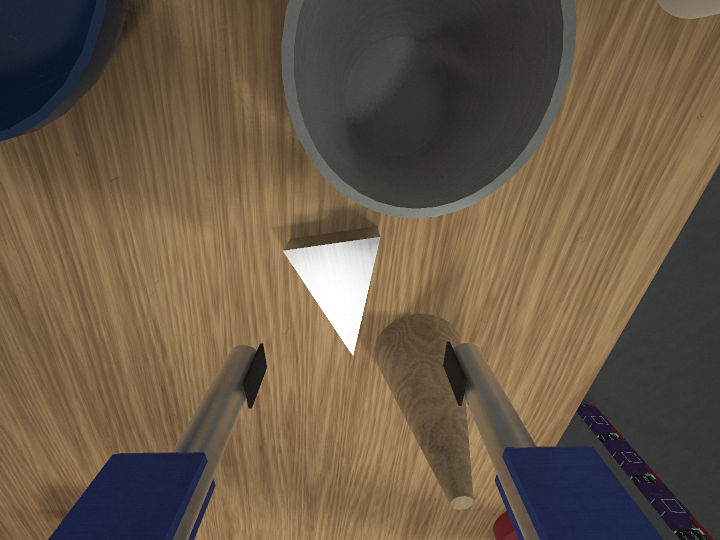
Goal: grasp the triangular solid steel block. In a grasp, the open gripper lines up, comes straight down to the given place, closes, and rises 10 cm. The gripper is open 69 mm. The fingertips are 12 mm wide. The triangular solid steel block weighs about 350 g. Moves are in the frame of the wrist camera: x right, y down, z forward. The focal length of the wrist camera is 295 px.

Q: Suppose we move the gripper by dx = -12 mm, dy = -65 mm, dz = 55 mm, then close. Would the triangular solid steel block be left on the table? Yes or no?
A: Yes
